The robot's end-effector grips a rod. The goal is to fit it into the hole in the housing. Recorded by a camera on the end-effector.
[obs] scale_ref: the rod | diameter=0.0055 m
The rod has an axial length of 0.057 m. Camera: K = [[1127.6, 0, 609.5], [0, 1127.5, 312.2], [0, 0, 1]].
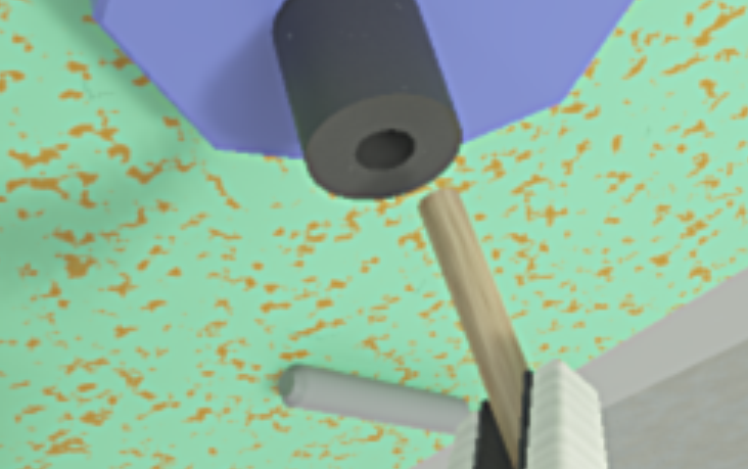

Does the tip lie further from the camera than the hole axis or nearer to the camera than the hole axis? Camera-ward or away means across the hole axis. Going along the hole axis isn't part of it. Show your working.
Tip at [439, 203], hole at [385, 150]
Gap along the axis ≈ 8.3 mm
Pushed straight in, it lands at [422, 152]
Its miss has a component of 12.0 px further from the camera
Scale that way ≈ 5.12 px/mm
Offset = 12.0 / 5.12 = 2.3 mm
Answer: Further
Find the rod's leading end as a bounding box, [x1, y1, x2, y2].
[417, 188, 461, 217]
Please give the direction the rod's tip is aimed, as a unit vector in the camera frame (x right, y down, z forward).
[-0.37, -0.81, 0.46]
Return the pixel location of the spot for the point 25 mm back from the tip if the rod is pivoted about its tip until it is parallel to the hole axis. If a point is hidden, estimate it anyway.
[496, 375]
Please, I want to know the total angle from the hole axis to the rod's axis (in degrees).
2°
